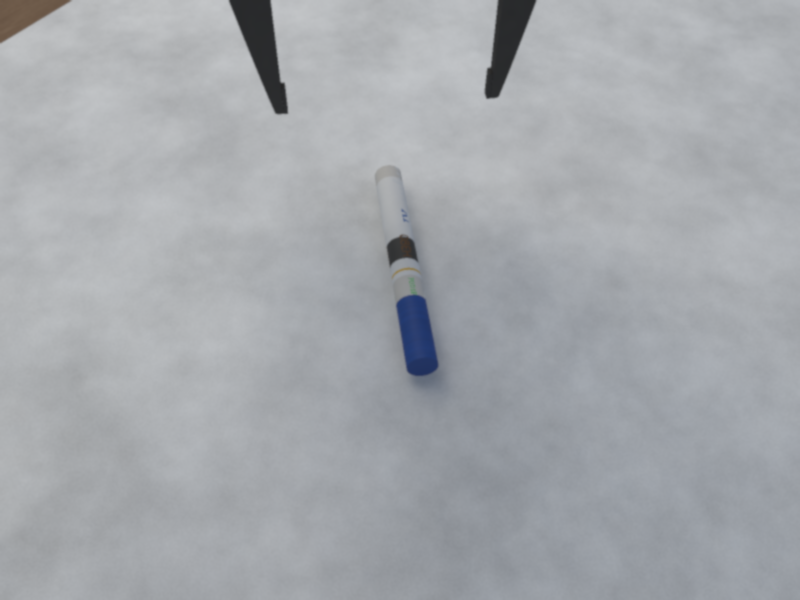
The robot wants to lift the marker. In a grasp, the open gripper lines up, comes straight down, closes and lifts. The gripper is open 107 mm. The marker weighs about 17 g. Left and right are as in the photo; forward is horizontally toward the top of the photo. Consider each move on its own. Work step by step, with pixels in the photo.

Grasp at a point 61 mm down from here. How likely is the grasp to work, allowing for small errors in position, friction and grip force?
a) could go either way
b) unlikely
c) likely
Open fingertips: (297, 193) and (475, 178)
Their height above the table: 7 mm
Way in: clear.
The fingers overlap it by 9 mm from their tips.
Width at the pads: 15 mm
Once gripped, the pads press on it head-on.
Weight: about 17 g
Center of mass: (403, 262), 62 mm horizontally from the middle of where it's gripped
The pads can hold that.
Answer: c

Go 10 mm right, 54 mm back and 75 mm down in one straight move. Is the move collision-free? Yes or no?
Path of the gripper's tip: (387, 103) to (404, 269)
Height above the table: 68 mm to -7 mm
After 85 mm, a finger hits the table at (305, 269).
Answer: No

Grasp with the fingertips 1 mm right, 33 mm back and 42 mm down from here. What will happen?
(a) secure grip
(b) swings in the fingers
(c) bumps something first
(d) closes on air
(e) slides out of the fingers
Open fingertips: (292, 211) and (484, 195)
Their height above the table: 26 mm
Way in: clear.
Between the pads: nothing. They close 10 mm short of it.
Answer: d

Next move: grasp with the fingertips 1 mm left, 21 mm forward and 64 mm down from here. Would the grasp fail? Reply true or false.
Open fingertips: (299, 173) and (472, 159)
Their height above the table: 4 mm
Way in: clear.
Between the pads: nothing. They close 9 mm to the side of it.
Answer: true

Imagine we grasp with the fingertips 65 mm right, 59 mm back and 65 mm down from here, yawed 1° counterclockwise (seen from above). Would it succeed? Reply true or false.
Open fingertips: (408, 276) and (596, 255)
Their height above the table: 3 mm
Way in: a finger hits the marker at (406, 265).
Answer: false
